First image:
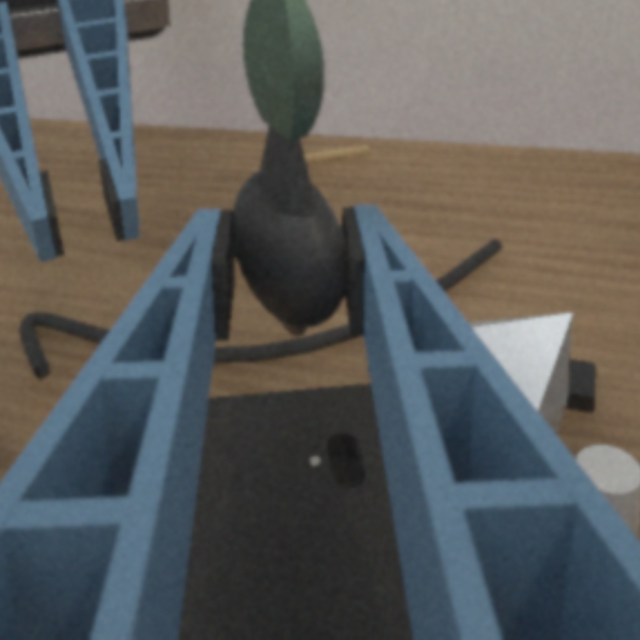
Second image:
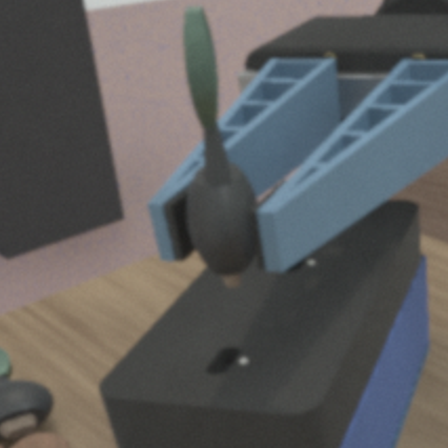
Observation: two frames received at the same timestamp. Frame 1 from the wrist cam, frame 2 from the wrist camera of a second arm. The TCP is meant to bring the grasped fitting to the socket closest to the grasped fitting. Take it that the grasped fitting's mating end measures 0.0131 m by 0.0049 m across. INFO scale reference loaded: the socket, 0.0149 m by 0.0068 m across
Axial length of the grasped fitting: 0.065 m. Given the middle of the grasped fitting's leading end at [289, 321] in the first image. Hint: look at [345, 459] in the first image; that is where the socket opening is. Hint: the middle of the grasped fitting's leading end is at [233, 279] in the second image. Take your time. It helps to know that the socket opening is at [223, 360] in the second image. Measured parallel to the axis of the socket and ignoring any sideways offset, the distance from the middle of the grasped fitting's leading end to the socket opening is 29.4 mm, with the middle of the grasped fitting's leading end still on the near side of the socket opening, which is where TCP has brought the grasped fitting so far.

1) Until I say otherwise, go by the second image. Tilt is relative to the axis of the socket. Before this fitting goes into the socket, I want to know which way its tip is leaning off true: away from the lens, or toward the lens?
Toward the lens
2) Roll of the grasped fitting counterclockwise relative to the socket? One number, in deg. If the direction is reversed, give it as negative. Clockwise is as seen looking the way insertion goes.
+22
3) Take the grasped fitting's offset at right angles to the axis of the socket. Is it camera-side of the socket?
Yes.
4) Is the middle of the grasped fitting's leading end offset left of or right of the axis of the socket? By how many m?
Right, 0.007 m
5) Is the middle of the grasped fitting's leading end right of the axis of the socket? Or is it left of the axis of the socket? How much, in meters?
Right, 0.007 m
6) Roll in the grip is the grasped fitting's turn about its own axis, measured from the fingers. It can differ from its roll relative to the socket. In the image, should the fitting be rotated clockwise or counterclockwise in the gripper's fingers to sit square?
clockwise
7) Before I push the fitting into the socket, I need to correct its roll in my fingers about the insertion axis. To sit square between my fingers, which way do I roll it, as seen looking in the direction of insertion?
Clockwise
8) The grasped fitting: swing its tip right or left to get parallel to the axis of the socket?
Right
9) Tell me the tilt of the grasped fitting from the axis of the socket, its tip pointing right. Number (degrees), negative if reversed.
-2
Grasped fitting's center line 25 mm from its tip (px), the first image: [286, 207]
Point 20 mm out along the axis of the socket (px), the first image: [346, 374]
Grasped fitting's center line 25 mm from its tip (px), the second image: [219, 186]
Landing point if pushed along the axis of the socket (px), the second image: [250, 372]
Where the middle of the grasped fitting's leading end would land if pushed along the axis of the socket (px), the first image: [292, 445]
